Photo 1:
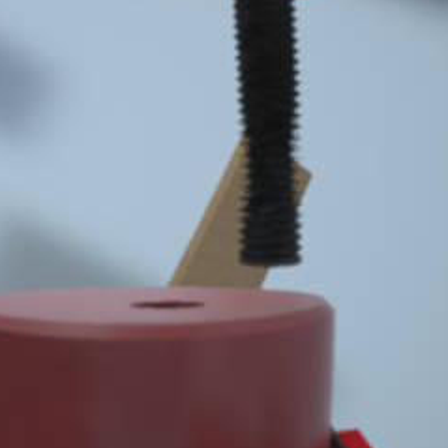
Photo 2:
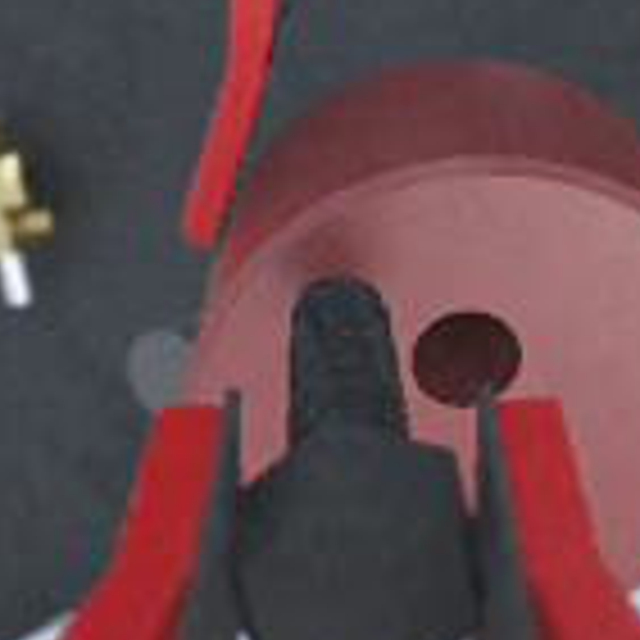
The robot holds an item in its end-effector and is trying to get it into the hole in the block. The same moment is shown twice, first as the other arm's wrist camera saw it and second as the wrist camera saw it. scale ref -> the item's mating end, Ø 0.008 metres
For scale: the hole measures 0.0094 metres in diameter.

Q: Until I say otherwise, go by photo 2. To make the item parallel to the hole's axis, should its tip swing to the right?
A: yes
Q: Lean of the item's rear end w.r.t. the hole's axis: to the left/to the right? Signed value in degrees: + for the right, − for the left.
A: 3
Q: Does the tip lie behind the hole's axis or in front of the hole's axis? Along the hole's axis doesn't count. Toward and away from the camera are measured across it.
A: in front
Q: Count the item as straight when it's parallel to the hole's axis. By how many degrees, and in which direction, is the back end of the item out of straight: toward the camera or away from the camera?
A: 7°, toward the camera
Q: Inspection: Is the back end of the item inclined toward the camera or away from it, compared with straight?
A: The back end is inclined 7° toward the camera.
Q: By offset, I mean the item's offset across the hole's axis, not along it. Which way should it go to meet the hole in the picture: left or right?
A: Right
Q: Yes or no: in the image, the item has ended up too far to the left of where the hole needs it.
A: Yes
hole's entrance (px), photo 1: [167, 304]
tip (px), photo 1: [270, 262]
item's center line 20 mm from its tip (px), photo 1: [268, 93]
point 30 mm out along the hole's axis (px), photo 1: [164, 66]
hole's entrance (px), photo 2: [466, 359]
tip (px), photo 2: [339, 318]
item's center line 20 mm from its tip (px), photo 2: [346, 409]
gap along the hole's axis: 5.0 mm
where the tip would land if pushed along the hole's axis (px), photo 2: [340, 293]
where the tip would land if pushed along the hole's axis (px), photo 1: [270, 304]
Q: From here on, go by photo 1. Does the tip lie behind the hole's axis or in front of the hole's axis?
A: in front
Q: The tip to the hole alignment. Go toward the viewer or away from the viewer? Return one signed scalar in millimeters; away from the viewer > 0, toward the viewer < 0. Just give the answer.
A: 1.5
